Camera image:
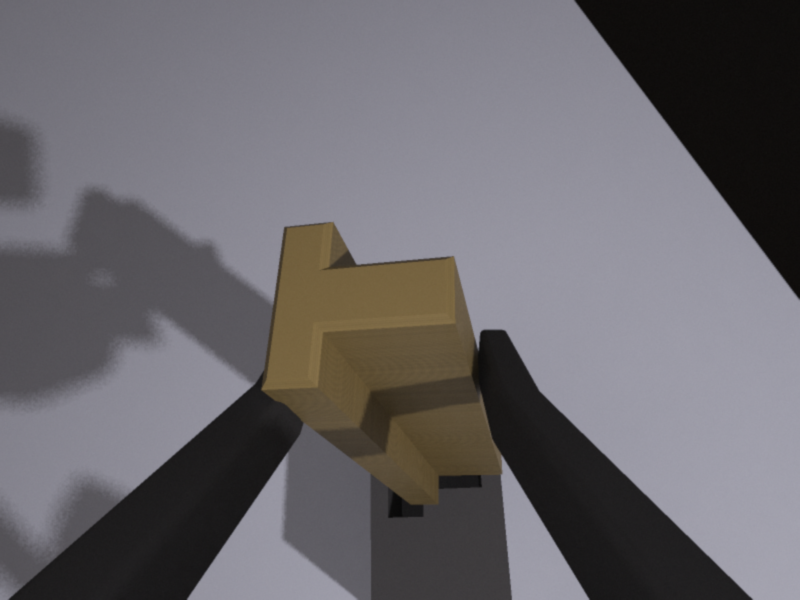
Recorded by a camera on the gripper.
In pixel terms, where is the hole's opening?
(433, 467)

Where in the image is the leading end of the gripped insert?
(456, 457)

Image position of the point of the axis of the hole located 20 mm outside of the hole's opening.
(430, 457)

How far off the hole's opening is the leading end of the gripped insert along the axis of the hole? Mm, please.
Hard to tell from nearly end-on: probably 9 to 32 mm. A look from the side would help.

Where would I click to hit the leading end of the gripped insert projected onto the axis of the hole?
(430, 459)

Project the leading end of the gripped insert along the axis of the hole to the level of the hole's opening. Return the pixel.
(457, 465)

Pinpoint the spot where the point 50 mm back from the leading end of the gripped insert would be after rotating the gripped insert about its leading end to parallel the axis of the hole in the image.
(452, 424)

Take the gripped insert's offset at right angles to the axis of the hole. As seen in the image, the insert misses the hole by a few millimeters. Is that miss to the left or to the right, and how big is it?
To the right, 8 mm

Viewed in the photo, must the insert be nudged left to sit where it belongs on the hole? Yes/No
Yes

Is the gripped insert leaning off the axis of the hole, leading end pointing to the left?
no

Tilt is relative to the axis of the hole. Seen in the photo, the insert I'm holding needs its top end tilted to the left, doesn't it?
No

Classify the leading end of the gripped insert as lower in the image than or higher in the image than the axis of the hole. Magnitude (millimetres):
0 mm

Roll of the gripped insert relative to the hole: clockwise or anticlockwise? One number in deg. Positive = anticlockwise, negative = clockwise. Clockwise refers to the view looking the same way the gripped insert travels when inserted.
-2

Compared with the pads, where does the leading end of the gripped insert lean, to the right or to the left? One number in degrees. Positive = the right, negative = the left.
13

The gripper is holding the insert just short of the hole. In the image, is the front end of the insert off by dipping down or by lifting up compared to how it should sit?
down

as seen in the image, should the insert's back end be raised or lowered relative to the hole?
it should be lowered.

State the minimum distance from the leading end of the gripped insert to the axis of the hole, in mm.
8 mm
